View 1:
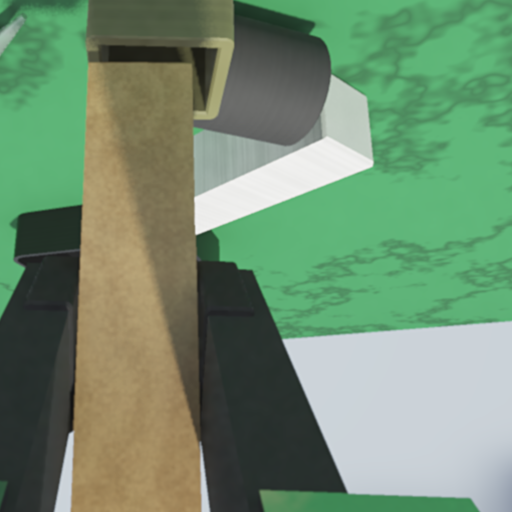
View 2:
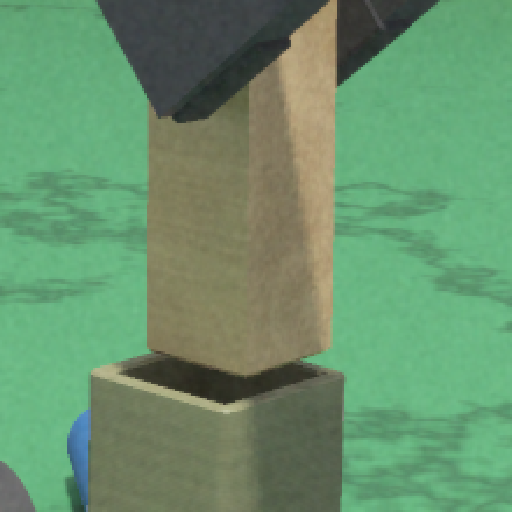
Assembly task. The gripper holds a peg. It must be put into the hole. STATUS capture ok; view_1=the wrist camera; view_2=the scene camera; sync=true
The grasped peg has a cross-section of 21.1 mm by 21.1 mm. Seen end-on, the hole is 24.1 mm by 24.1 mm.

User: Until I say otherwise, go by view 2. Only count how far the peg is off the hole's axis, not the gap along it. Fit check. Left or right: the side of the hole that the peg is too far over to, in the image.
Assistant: Right
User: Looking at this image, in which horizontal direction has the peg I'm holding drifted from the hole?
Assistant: To the right.
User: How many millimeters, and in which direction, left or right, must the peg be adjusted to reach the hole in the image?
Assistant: 3 mm, left
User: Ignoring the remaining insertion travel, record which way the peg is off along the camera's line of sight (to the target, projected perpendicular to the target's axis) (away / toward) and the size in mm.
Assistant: Away, 2 mm
